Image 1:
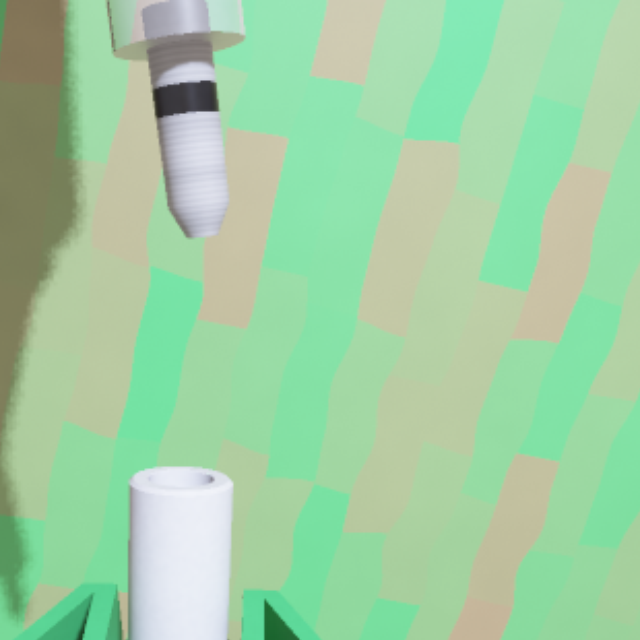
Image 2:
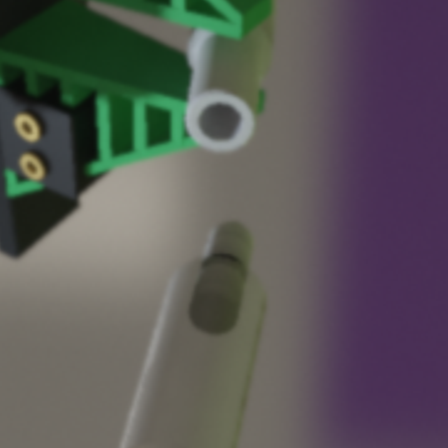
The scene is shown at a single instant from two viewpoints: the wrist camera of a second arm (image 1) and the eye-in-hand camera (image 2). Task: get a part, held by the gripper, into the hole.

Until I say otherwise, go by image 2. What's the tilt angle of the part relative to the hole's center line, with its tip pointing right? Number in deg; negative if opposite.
4.3
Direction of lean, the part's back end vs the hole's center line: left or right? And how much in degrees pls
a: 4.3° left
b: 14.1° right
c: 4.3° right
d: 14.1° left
a
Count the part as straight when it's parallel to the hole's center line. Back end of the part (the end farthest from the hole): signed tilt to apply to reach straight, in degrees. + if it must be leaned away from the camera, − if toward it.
8.4°
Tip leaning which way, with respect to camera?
Away from the camera.
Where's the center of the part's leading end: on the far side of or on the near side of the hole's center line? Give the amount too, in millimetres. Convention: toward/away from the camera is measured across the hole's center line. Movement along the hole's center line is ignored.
1.1 mm to the far side
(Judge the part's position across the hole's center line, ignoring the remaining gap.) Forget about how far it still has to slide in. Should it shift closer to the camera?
Yes
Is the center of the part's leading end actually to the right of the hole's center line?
Yes
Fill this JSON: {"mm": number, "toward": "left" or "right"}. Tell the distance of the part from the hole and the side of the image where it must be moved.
{"mm": 3.5, "toward": "left"}
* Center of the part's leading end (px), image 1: (202, 236)
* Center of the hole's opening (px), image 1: (181, 477)
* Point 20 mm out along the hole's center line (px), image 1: (185, 261)
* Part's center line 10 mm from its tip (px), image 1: (188, 119)
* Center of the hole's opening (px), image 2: (220, 122)
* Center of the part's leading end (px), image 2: (234, 231)
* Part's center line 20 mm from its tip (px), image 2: (211, 320)
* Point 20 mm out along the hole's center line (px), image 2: (209, 209)
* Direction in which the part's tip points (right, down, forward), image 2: [0.13, -0.61, 0.78]
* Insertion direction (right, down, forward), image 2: [0.07, -0.73, 0.68]
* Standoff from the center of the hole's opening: 22.2 mm
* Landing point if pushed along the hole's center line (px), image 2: (244, 132)
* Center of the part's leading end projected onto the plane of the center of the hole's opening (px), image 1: (196, 469)
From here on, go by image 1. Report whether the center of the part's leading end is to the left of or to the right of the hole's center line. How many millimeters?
1.5 mm right
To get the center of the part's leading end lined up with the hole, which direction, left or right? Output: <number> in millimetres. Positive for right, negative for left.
-1.5
